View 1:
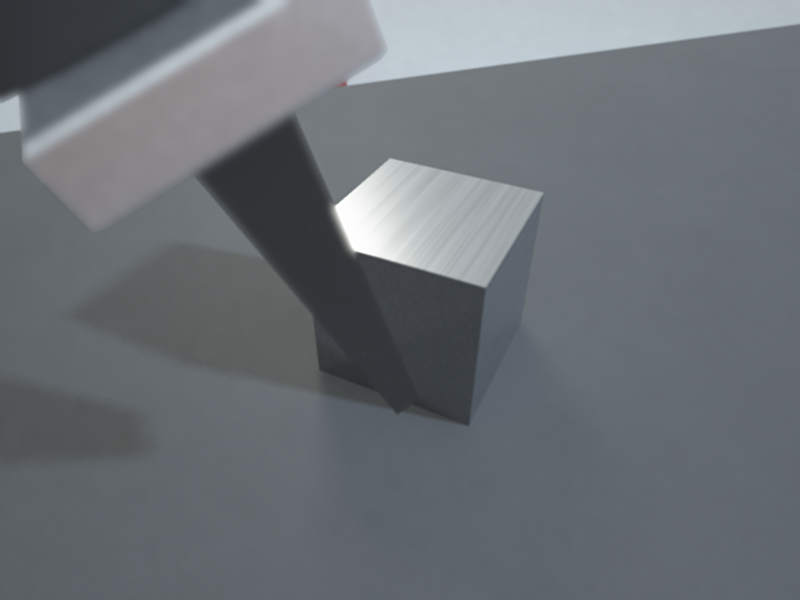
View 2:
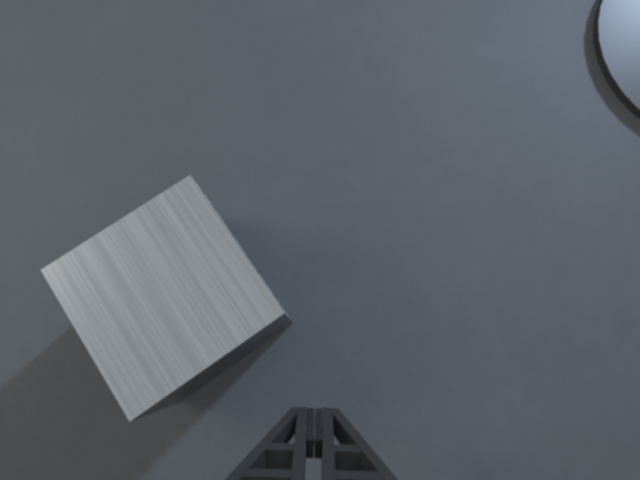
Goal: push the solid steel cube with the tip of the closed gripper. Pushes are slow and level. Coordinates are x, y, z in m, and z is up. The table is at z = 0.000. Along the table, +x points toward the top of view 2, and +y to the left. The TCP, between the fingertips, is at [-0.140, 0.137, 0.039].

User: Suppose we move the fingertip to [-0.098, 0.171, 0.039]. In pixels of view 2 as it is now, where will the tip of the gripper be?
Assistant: [202, 268]

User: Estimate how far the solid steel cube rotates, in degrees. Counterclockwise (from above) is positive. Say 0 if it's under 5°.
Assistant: 20
